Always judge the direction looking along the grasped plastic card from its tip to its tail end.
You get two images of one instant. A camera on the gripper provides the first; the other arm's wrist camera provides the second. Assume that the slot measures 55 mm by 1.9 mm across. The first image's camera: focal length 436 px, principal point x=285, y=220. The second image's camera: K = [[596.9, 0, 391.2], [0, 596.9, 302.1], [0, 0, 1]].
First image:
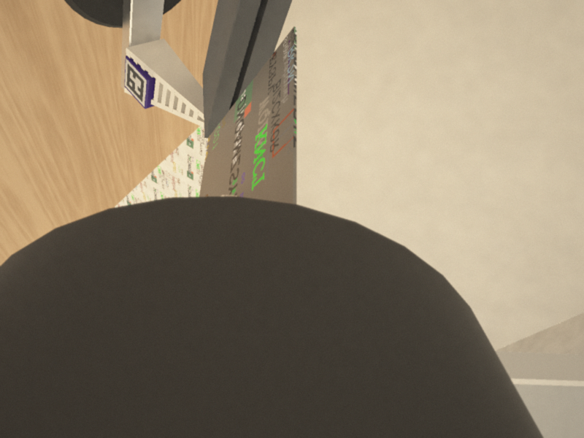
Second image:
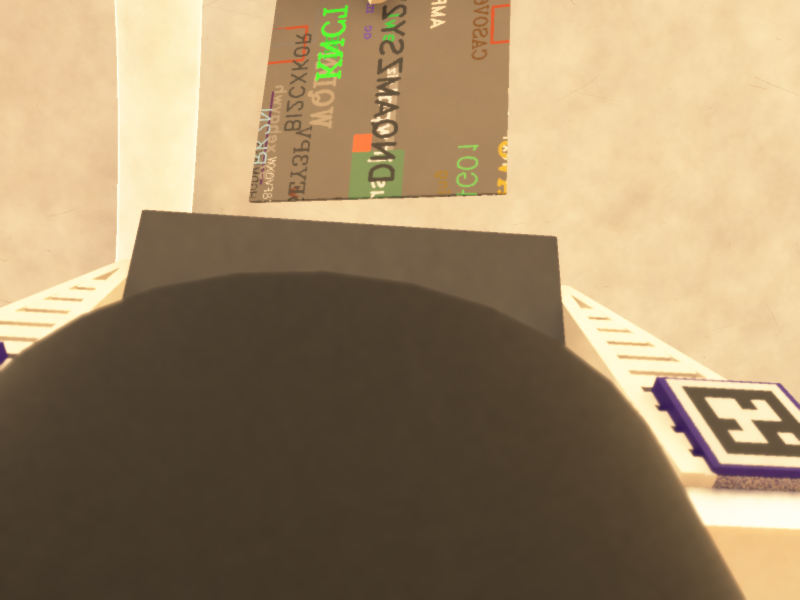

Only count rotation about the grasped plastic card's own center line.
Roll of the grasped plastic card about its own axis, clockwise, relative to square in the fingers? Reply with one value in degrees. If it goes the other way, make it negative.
-30.5
